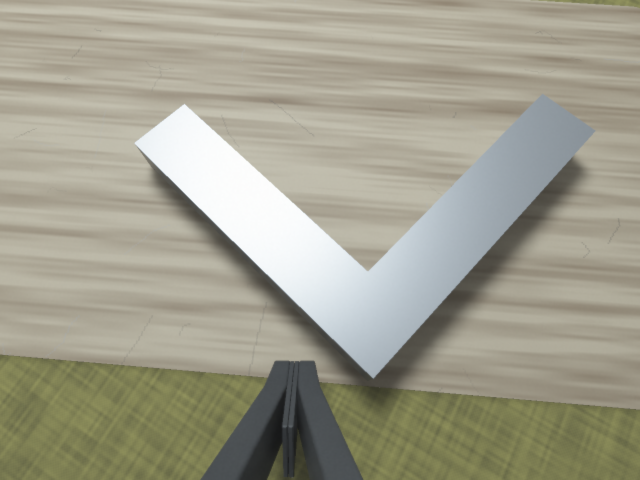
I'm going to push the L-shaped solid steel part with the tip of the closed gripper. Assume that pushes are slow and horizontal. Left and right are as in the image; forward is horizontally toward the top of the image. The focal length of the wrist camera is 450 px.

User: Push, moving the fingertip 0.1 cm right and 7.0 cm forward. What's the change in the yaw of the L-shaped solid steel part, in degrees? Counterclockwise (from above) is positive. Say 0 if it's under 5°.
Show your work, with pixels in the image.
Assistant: The push goes from [295, 382] to [300, 218].
In the image, it goes mostly up.
The center of mass is at [367, 222].
The push's line passes left of the center of mass.
Pushing up, left of the center of mass, turns it clockwise.
Answer: -18
